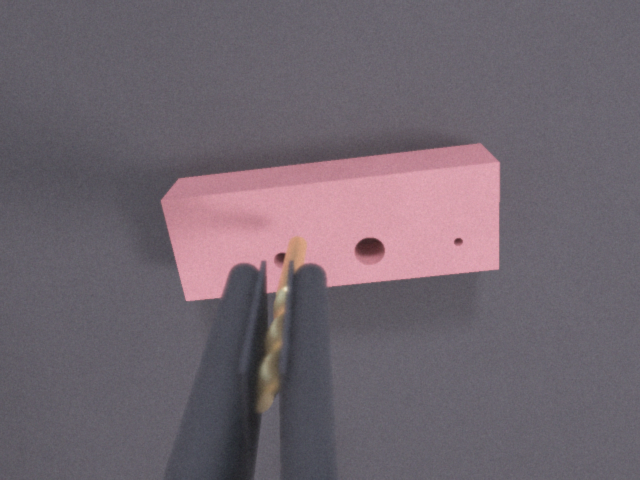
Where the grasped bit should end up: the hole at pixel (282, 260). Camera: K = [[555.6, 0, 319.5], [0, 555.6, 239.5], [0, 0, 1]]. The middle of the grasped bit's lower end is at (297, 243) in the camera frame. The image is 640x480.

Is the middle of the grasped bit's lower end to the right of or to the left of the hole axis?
Right
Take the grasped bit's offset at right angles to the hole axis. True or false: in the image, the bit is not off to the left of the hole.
True
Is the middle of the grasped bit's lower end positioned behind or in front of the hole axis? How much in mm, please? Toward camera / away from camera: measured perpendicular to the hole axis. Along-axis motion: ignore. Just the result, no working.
10.2 mm in front
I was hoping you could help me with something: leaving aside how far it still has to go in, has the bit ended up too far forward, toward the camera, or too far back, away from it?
forward
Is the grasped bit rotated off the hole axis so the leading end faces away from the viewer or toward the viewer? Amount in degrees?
3 degrees toward
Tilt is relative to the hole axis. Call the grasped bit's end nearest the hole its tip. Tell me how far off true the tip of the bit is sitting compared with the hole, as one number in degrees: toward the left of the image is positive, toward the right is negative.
-2°
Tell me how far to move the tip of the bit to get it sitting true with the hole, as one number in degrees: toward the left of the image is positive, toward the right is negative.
2°
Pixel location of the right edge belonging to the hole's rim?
(291, 261)
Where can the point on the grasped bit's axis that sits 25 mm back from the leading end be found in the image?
(286, 298)
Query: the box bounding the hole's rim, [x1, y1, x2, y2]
[273, 252, 291, 268]
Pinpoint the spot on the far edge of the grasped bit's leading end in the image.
(296, 250)
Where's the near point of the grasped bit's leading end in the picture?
(298, 237)
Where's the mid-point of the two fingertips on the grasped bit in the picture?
(278, 310)
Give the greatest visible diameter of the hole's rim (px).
18
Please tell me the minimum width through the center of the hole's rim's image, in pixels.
16
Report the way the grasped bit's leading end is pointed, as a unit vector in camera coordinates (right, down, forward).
[0.06, -0.44, 0.89]
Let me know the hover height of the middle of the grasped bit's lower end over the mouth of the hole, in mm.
10.2
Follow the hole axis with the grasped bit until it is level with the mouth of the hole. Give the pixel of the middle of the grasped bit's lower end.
(299, 227)
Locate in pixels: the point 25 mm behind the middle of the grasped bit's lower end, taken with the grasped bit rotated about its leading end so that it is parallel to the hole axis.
(291, 293)
